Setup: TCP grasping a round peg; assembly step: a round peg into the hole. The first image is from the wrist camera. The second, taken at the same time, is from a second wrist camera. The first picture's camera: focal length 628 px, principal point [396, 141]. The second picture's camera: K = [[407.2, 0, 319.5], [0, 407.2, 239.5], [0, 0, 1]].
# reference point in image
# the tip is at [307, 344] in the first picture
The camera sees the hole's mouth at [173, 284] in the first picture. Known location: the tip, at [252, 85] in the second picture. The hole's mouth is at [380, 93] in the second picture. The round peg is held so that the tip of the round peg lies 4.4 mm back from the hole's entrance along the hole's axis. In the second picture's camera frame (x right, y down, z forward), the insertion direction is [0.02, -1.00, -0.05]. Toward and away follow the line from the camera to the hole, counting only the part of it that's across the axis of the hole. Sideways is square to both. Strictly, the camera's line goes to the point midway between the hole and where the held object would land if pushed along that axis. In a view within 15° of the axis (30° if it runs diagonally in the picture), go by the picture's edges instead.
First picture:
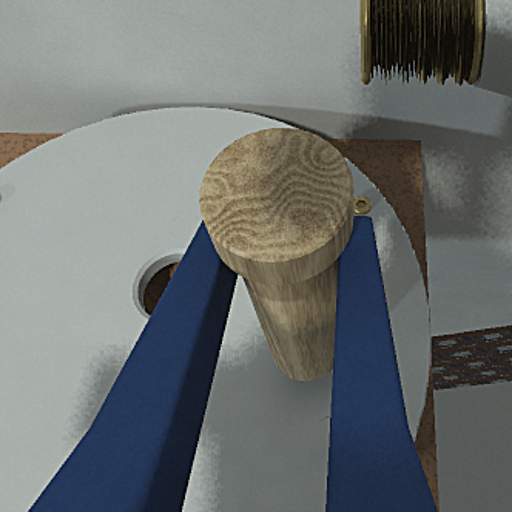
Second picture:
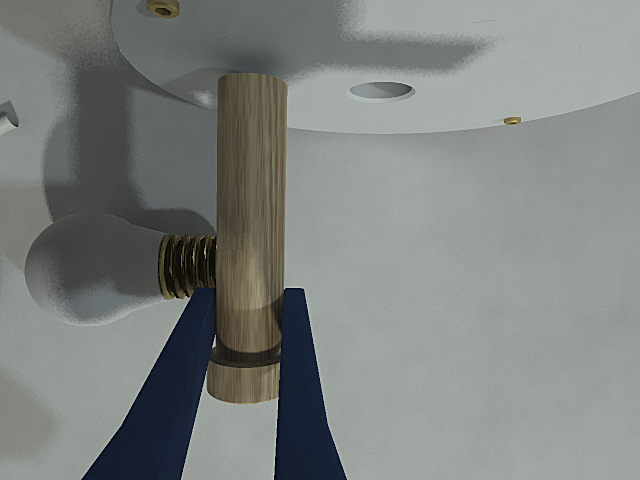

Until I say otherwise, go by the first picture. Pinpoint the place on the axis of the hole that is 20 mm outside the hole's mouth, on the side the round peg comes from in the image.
[153, 254]

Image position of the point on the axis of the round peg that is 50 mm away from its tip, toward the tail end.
[292, 265]

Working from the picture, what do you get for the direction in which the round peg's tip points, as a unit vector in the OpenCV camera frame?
[-0.06, 0.55, 0.83]

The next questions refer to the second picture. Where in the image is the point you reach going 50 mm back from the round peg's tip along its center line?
[250, 280]

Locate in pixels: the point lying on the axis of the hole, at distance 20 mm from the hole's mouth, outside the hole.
[378, 160]

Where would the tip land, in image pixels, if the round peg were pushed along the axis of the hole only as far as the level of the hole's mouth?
[253, 67]

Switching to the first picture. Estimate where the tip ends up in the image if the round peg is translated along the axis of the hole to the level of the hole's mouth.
[308, 349]

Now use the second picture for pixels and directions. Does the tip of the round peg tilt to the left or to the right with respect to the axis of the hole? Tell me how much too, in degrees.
0°

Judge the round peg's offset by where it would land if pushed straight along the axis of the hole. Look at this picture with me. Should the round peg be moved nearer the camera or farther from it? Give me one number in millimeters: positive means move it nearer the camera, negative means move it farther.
-19.0 mm

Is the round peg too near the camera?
Yes

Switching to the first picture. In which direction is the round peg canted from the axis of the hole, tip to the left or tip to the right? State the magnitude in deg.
0°
